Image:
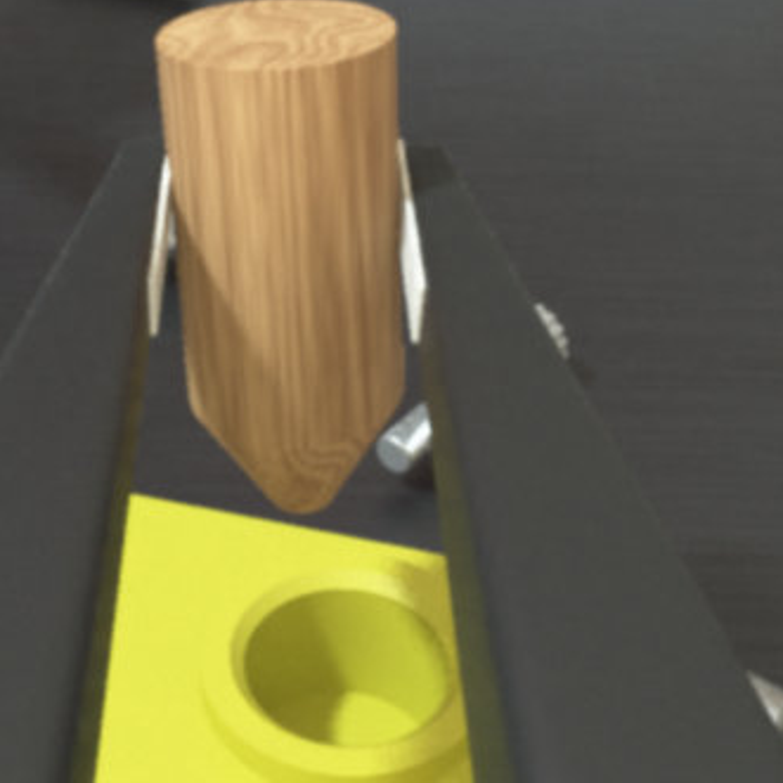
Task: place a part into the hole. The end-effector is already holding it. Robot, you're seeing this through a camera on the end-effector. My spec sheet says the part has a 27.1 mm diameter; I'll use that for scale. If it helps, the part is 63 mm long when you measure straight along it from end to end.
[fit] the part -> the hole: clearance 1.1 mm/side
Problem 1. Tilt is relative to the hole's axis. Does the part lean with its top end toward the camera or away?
away

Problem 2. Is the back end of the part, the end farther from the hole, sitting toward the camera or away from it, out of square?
Away from it

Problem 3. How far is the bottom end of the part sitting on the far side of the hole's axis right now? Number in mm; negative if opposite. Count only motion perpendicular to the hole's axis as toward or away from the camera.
-1

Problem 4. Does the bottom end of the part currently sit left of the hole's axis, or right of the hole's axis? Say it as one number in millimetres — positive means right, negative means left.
-7

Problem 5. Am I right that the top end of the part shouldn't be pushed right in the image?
No
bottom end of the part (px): [302, 494]
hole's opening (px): [346, 652]
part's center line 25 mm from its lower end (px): [292, 327]
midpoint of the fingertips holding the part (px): [284, 161]
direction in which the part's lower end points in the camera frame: [0.05, 0.91, 0.41]
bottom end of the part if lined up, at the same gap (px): [353, 493]
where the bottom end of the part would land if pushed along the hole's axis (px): [299, 654]
